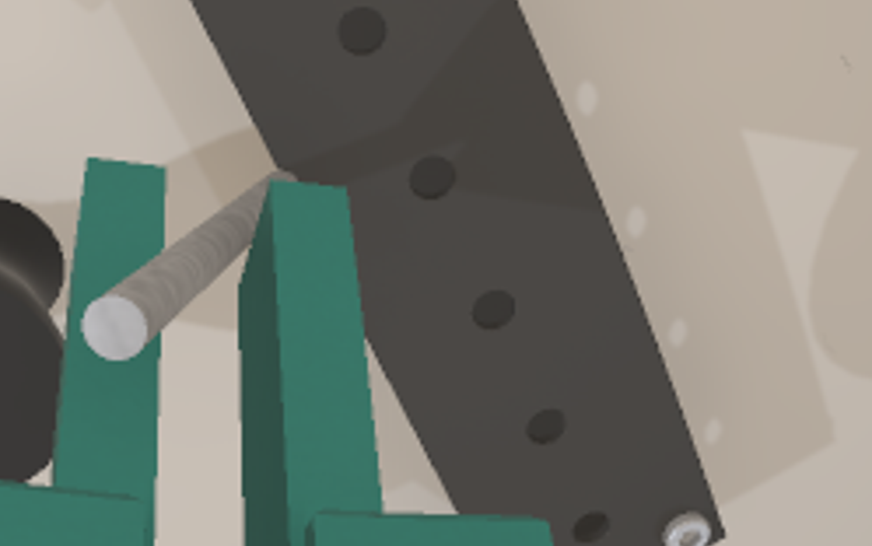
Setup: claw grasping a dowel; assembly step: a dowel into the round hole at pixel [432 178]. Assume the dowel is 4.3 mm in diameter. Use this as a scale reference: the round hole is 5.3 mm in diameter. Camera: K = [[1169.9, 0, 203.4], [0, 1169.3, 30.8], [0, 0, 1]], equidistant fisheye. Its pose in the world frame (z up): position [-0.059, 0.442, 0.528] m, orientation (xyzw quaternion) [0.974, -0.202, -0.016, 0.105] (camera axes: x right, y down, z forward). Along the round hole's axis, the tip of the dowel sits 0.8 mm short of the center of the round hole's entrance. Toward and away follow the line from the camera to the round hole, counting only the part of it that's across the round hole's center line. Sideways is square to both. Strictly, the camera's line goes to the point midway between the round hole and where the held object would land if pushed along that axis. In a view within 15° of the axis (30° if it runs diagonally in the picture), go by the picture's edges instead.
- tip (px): (280, 188)
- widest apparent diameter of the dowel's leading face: 38 px
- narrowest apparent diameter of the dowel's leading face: 37 px
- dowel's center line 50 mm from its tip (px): (160, 289)
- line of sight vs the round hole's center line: 23°
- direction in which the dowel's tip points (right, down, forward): [0.24, -0.02, 0.97]
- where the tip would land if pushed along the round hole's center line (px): (280, 186)
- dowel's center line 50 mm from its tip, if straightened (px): (329, 417)
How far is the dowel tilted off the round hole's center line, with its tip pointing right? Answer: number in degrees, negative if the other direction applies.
9
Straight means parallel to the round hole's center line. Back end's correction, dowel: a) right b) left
a
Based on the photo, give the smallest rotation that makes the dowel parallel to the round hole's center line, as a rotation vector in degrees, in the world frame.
[16, 9, 0]
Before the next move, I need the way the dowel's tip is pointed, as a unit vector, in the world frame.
[0.15, -0.27, -0.95]
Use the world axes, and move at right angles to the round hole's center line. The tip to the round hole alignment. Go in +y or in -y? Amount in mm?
-y, 6.4 mm
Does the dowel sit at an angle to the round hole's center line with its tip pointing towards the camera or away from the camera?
away
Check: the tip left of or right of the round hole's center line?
left
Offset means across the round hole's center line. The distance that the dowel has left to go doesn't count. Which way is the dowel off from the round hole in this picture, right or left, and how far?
Left, 16.6 mm
